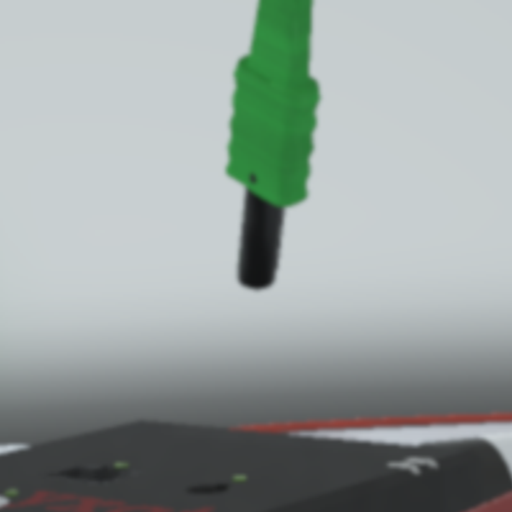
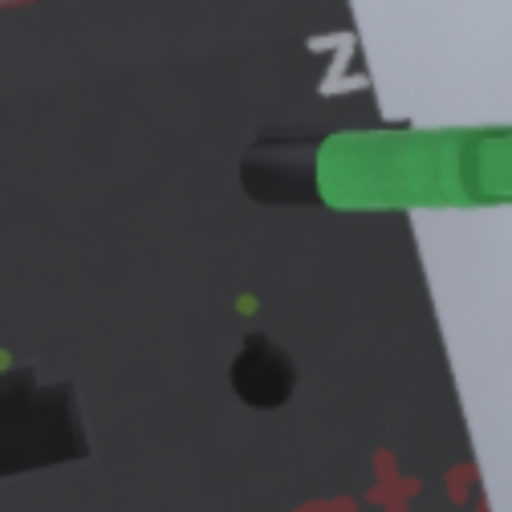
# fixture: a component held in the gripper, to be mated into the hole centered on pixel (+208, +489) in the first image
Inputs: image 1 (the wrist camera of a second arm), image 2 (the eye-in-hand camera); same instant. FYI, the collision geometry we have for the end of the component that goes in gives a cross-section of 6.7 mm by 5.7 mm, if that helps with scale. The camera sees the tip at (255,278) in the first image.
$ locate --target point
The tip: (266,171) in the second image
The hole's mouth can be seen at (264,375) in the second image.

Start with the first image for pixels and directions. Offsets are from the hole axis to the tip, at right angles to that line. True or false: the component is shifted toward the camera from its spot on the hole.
False
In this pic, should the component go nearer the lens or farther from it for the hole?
Nearer
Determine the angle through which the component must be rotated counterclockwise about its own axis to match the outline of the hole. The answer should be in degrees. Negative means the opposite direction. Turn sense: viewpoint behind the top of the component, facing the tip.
5
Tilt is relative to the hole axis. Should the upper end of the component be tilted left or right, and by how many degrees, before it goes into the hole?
Left, 6 degrees
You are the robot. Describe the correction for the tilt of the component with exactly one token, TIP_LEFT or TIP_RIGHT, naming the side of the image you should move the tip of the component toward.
TIP_RIGHT
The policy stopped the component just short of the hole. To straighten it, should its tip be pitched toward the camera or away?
Its tip should be pitched toward the camera.
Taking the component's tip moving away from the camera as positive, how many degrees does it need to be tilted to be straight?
-31°
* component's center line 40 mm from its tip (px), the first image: (284,16)
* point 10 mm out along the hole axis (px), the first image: (204,419)
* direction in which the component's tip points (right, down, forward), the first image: [-0.01, 0.66, 0.75]
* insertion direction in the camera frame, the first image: [0.07, 0.95, 0.29]
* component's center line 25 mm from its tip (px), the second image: (458,166)
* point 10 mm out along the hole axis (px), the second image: (277,355)
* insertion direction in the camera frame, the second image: [-0.12, 0.31, 0.94]
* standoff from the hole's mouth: 28.4 mm
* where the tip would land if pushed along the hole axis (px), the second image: (231,250)
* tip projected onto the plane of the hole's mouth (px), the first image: (262,473)
